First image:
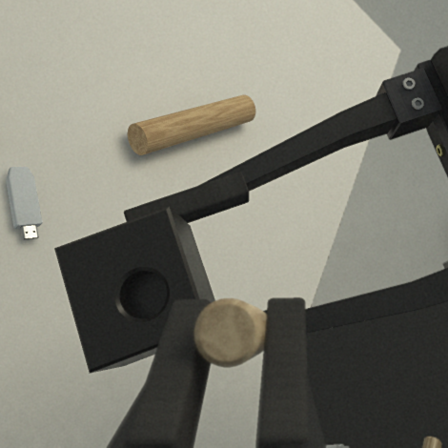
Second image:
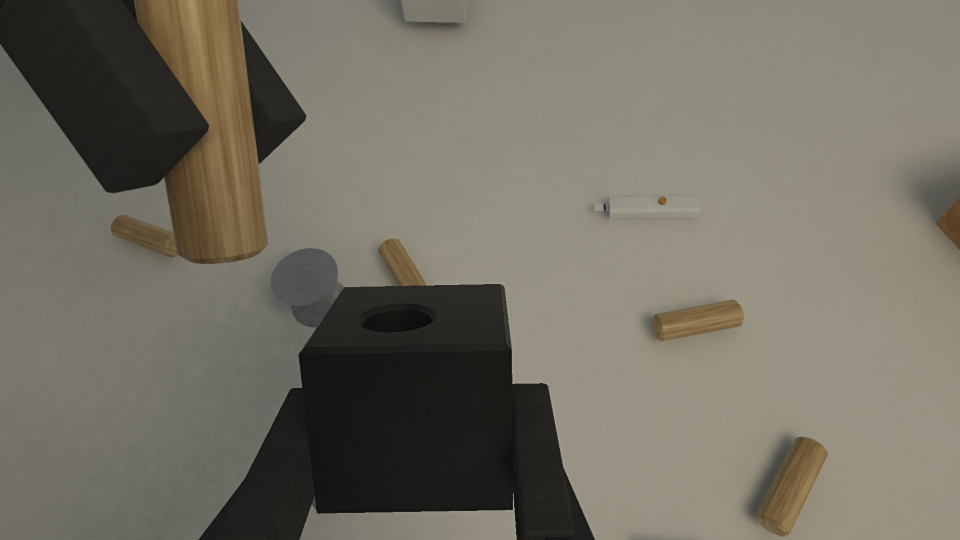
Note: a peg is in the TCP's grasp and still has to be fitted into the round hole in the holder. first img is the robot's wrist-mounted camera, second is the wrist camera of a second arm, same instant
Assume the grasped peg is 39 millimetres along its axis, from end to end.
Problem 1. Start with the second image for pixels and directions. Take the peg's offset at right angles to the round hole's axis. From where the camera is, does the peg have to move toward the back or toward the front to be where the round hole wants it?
back
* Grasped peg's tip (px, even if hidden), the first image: (247, 331)
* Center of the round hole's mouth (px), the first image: (142, 294)
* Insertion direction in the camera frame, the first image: [0.01, 0.23, 0.97]
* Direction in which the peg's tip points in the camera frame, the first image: [0.01, 0.23, 0.97]
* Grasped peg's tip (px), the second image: (224, 254)
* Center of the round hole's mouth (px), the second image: (397, 316)
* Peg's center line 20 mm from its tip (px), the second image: (204, 117)
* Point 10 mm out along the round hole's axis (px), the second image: (394, 269)
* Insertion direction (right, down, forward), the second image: [0.02, 0.96, 0.29]
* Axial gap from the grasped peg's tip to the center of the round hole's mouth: 21.0 mm
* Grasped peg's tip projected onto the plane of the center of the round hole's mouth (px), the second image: (243, 380)
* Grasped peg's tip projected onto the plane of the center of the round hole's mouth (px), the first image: (253, 330)
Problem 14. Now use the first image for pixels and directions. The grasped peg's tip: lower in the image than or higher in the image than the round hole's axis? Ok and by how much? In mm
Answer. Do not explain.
10.4 mm lower
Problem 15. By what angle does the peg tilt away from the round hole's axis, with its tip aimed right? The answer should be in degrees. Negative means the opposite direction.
0.0
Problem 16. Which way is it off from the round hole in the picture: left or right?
Right
